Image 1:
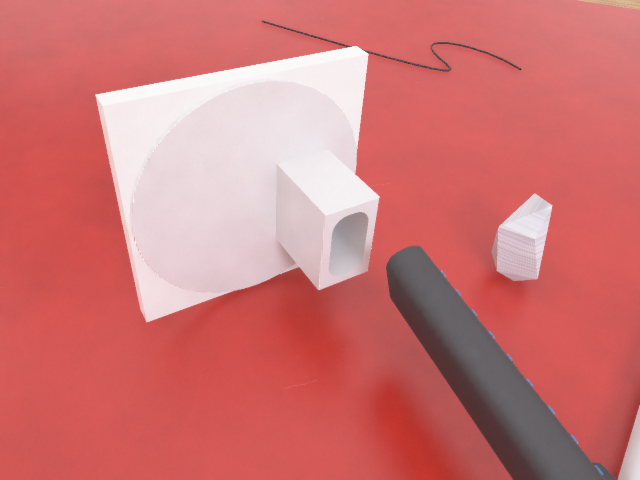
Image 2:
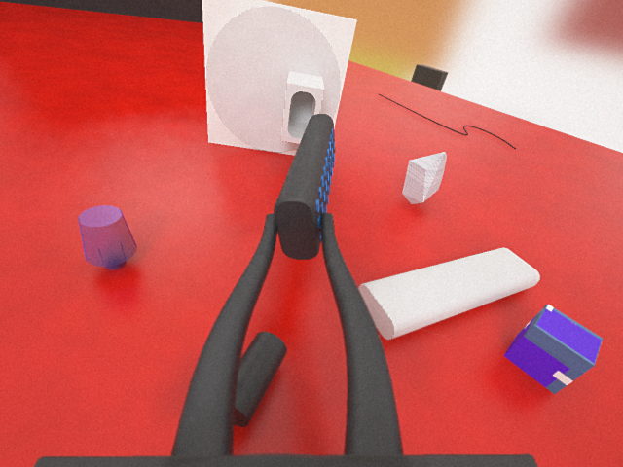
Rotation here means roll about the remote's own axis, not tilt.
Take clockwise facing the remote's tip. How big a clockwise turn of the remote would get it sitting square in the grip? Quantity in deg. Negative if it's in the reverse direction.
-5
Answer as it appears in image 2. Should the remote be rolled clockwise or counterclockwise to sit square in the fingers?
clockwise
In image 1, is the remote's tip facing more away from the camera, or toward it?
away
